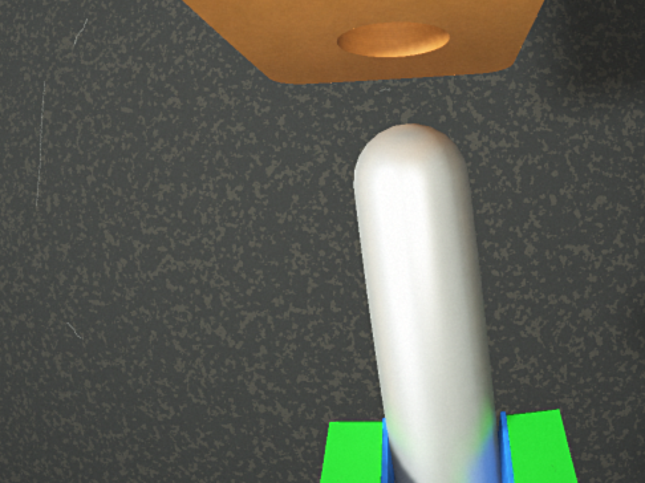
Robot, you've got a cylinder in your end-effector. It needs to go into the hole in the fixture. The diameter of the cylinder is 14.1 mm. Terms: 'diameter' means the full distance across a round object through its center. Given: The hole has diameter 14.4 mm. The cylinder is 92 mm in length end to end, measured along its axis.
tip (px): x=404, y=125
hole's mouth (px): x=393, y=41
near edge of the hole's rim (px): x=392, y=22
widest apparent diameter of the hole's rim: 113 px
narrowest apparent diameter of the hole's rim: 35 px
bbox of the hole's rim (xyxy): [336, 22, 449, 57]
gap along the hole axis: 10.8 mm
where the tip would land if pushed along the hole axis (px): x=400, y=41
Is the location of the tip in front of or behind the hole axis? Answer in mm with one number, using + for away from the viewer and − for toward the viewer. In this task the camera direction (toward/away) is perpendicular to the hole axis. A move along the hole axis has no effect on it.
0.2
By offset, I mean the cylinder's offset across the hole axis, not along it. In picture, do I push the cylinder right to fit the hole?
No
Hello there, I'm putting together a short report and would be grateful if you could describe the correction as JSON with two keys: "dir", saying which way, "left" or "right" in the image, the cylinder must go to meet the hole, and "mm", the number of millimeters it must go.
{"dir": "left", "mm": 0.9}
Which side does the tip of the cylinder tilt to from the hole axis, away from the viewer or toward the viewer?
toward
